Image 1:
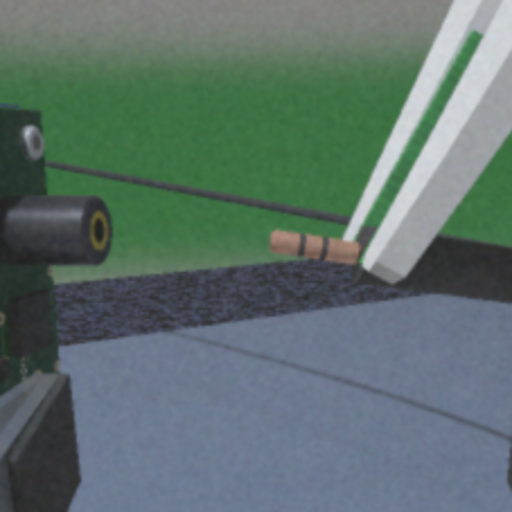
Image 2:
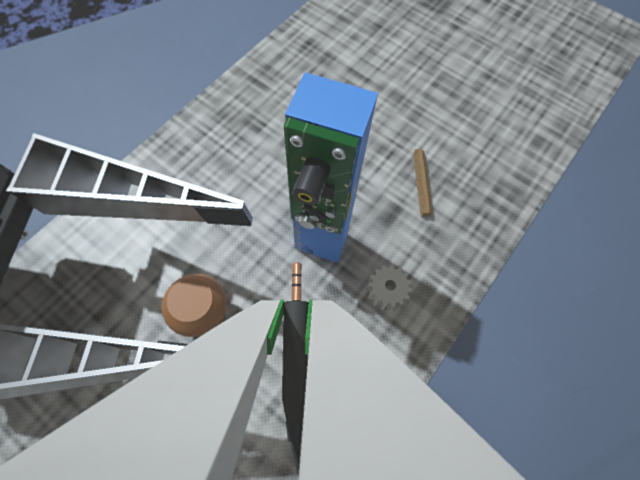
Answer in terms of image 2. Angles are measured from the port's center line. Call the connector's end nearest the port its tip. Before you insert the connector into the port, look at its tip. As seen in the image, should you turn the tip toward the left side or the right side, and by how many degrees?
The right side, 20 degrees
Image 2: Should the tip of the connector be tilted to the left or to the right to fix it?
The tip should be tilted to the right.
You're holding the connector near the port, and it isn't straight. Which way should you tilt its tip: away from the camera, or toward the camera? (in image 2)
away
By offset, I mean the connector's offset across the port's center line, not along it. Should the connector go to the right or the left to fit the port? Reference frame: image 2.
It should go to the left.
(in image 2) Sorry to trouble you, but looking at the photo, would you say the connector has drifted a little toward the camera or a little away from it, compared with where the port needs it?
away
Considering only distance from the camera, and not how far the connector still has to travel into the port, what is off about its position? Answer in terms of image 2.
It is too far from the camera
